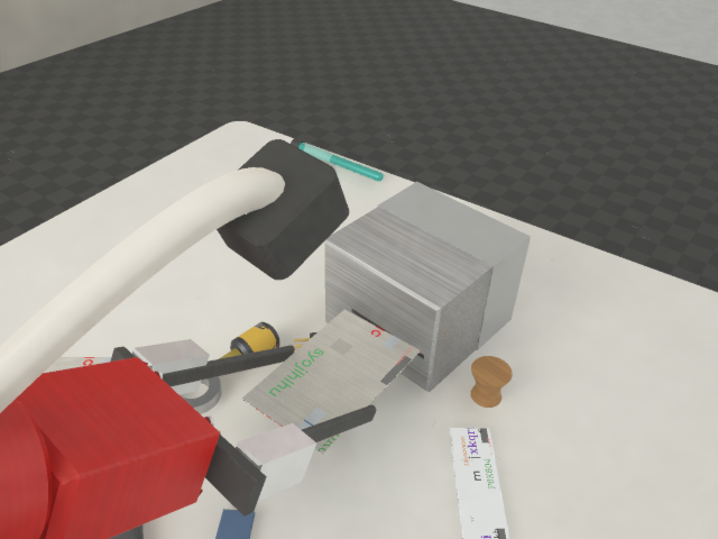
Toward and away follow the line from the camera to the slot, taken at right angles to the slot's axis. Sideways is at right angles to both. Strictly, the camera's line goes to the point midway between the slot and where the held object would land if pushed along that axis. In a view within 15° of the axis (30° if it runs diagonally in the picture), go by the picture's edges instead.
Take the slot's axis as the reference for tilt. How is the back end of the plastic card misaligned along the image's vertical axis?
Tilted down

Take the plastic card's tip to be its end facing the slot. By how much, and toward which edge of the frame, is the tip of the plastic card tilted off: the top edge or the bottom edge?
5° toward the top edge

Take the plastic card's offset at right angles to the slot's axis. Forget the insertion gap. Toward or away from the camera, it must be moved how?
Away from the camera

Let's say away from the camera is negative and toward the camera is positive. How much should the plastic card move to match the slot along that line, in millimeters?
-5 mm

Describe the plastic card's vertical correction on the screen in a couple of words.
Move it down

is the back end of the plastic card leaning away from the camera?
no

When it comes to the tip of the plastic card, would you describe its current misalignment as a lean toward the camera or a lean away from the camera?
Away
